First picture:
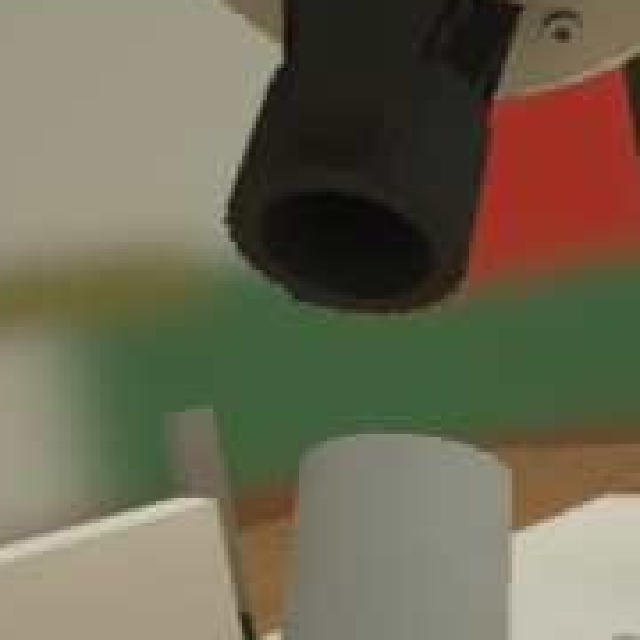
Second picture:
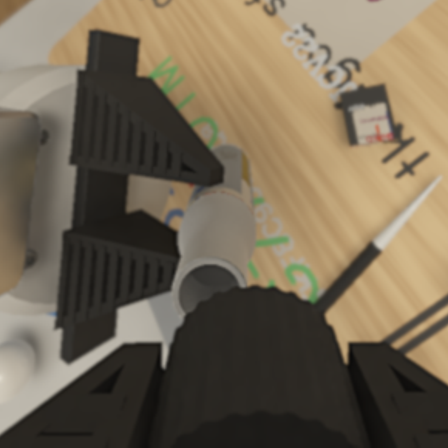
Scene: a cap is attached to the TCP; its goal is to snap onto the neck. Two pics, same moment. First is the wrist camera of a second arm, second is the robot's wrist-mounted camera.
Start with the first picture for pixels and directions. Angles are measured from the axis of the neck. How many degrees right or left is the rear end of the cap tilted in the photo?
7° right.
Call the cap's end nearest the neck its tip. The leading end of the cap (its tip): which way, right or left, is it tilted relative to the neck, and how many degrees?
Left, 7°
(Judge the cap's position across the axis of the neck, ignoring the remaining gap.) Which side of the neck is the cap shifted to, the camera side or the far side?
The far side, 6.6 mm.
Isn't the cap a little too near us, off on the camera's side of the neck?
No
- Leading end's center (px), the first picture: (344,249)
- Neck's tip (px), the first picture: (405,470)
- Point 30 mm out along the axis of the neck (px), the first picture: (429,113)
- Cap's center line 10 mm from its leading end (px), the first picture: (369,156)
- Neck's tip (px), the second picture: (209,294)
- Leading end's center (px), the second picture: (254,361)
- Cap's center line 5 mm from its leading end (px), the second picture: (256,406)
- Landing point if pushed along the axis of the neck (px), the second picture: (250,264)
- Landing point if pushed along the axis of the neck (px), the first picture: (317,491)
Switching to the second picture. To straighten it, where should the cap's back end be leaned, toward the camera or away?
It should be leaned toward the camera.
